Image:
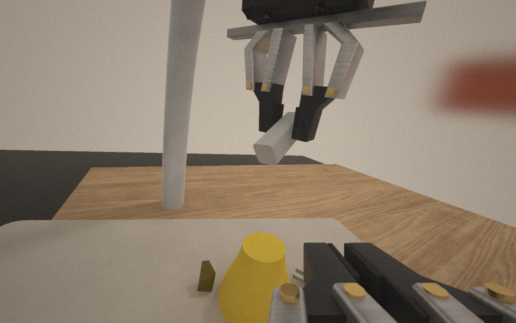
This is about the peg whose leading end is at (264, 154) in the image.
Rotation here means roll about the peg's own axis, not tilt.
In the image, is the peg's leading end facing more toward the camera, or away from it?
toward

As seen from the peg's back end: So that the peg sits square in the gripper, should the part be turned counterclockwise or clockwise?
counterclockwise
